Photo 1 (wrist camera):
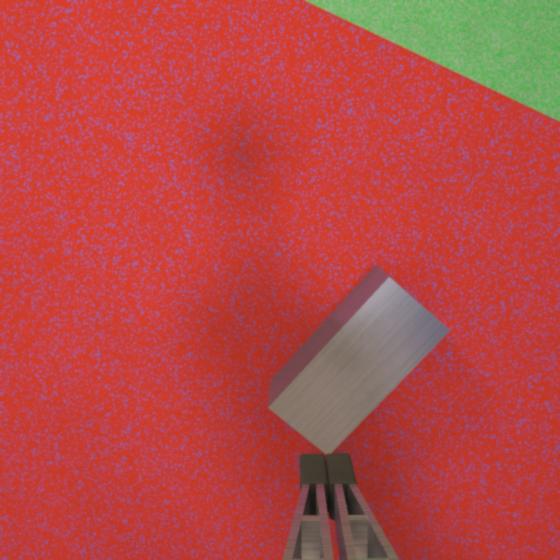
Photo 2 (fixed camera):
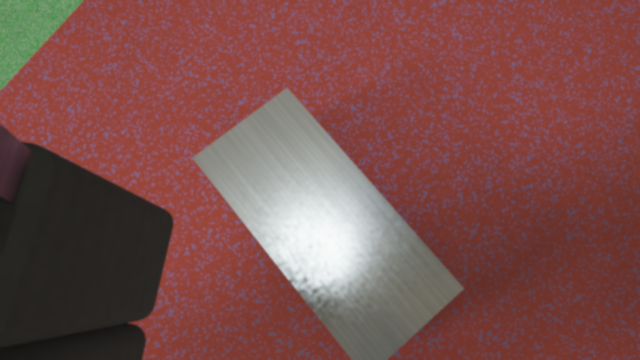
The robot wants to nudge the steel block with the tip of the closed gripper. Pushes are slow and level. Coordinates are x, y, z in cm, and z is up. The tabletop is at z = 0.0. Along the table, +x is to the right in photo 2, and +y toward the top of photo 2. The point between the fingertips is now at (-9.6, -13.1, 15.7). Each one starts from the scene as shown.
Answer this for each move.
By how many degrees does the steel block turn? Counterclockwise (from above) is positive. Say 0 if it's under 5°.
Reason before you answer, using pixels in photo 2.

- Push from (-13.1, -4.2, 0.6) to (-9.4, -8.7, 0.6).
Center of mass: (322, 228)
Path: (204, 91) to (283, 186)
The line of the push goes through the center of mass.
That leaves almost no lever to turn it.
Answer: 0

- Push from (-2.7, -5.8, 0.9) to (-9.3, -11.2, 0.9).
Center of mass: (322, 228)
Path: (432, 121) to (284, 242)
Looking along the push, its line passes 0.6 cm right of the center of mass.
Pushing on the right turns it counterclockwise.
Answer: 36

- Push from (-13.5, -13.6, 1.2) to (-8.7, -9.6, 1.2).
Center of mass: (322, 228)
Path: (174, 304) to (299, 204)
Looking along the push, its line passes 1.5 cm left of the center of mass.
Pushing on the left turns it clockwise.
Answer: -30
